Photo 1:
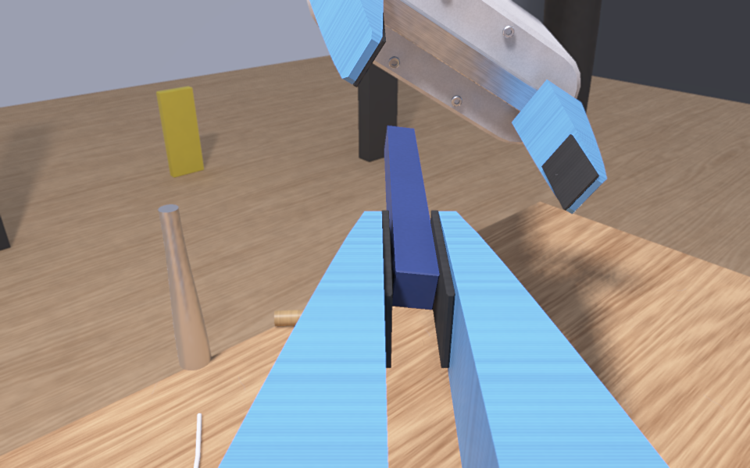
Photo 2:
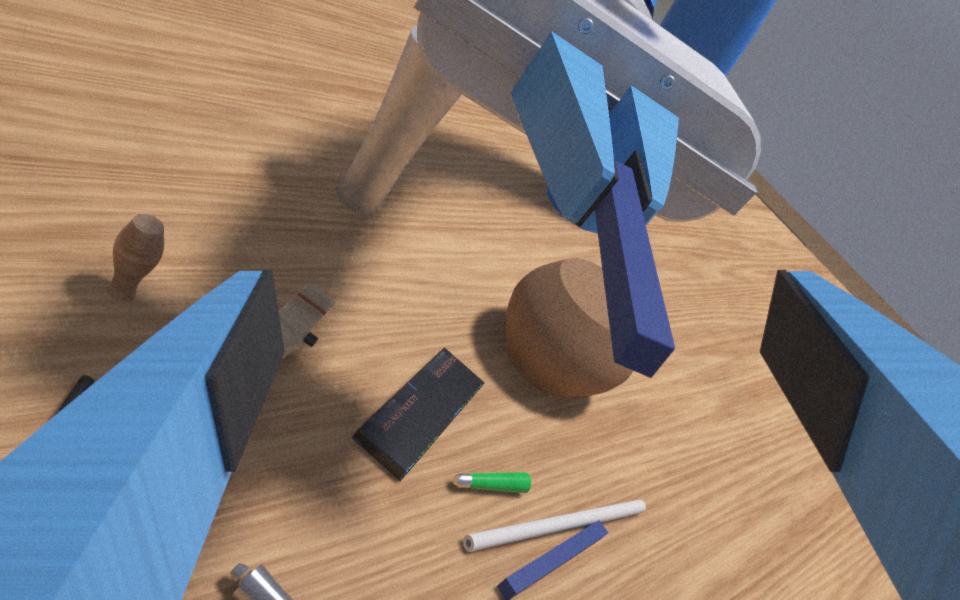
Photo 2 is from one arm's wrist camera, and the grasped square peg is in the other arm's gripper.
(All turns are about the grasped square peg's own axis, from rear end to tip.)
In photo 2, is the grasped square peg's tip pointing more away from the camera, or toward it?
toward
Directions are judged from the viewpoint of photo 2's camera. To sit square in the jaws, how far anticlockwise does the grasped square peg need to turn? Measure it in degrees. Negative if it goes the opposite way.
-6
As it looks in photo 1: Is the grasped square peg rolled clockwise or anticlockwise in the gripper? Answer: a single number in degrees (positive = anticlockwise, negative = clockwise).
-6
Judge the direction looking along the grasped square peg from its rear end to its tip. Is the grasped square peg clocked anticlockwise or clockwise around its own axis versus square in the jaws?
clockwise
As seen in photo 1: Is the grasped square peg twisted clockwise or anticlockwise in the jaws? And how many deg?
clockwise, 6°
